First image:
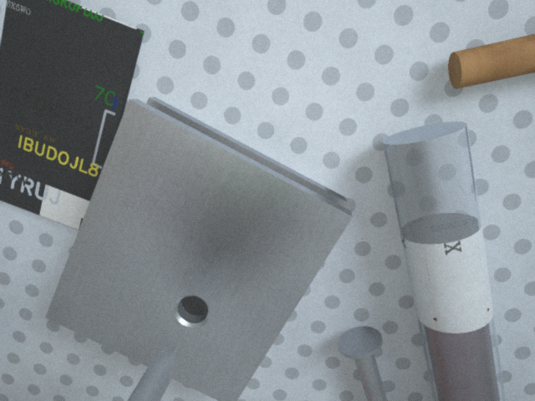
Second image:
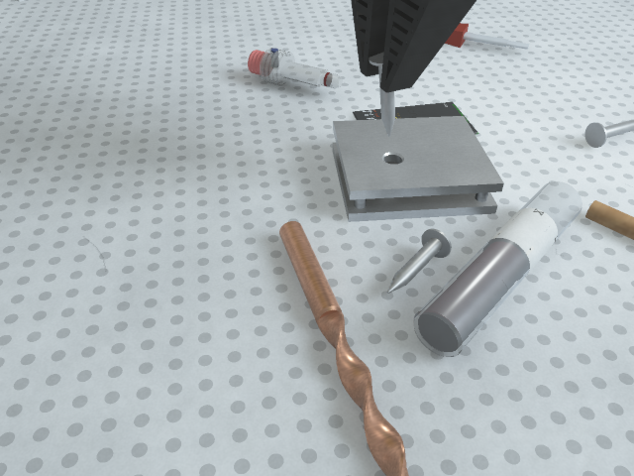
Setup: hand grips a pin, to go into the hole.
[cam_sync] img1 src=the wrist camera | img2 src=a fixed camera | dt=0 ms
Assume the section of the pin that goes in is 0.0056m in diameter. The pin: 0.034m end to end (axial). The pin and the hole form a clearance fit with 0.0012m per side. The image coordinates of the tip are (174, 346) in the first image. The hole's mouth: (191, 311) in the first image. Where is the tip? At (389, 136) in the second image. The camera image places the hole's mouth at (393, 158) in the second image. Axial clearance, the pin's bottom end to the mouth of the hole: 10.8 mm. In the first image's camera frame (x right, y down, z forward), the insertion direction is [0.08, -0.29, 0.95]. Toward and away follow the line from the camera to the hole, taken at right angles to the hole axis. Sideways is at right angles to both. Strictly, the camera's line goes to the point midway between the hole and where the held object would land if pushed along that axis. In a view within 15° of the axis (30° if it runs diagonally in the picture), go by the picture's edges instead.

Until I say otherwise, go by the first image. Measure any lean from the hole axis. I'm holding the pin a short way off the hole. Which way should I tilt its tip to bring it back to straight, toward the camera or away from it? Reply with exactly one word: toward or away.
away
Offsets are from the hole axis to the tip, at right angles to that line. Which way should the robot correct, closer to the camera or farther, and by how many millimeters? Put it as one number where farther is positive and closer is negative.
-2.7 mm
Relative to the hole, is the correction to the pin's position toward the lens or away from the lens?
Toward the lens
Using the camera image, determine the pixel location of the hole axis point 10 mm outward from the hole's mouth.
(180, 335)
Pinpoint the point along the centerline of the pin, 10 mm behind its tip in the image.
(155, 381)
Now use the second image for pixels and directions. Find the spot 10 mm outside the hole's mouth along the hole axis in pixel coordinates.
(395, 137)
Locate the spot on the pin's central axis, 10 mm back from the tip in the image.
(388, 114)
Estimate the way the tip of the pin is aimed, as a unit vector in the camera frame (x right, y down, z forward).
[0.12, 0.77, 0.63]
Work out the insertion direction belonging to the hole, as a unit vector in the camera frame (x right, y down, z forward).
[-0.01, 0.75, 0.66]
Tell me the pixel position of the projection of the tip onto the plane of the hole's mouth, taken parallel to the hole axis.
(386, 158)
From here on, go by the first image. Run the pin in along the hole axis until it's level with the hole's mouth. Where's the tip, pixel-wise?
(187, 319)
